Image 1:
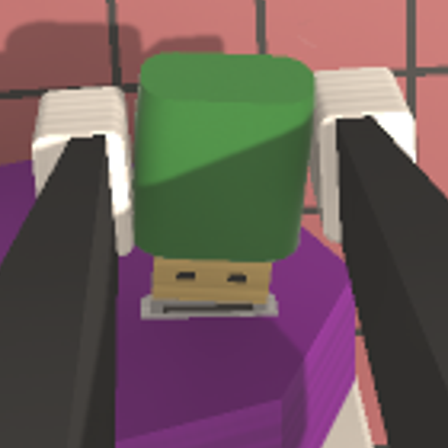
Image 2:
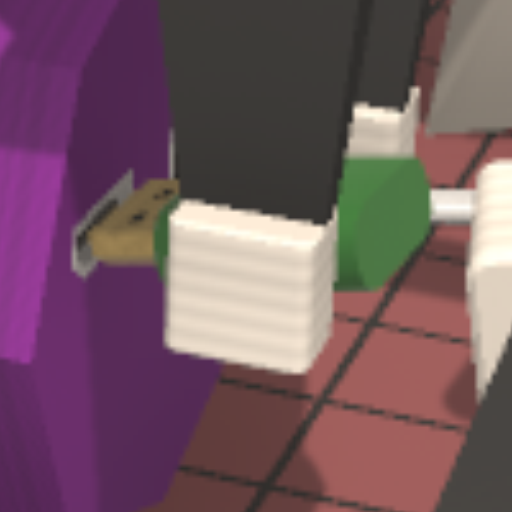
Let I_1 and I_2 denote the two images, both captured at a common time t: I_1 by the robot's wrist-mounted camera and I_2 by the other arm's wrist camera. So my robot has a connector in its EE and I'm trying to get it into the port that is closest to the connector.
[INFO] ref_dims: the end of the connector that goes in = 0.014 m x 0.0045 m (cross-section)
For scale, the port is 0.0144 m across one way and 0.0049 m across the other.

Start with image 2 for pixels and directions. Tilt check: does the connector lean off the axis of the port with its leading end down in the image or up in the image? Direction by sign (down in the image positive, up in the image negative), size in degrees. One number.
+10
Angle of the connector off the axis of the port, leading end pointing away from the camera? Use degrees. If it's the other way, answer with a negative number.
+12
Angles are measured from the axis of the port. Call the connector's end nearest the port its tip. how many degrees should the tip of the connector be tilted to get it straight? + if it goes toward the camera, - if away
+12°
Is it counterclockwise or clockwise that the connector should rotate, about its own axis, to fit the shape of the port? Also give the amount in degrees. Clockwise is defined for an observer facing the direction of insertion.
0°
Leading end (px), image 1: [208, 289]
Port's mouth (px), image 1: [207, 302]
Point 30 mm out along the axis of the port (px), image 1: [199, 77]
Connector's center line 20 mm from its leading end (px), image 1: [219, 164]
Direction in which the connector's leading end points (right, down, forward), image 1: [0.00, 0.83, 0.56]
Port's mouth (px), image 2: [103, 227]
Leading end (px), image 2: [121, 225]
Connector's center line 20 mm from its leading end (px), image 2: [286, 223]
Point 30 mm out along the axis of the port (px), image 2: [367, 280]
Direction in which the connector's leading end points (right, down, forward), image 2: [-0.90, 0.03, 0.43]
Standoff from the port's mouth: 2.1 mm
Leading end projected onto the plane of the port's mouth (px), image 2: [103, 221]
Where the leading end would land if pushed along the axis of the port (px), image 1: [209, 305]
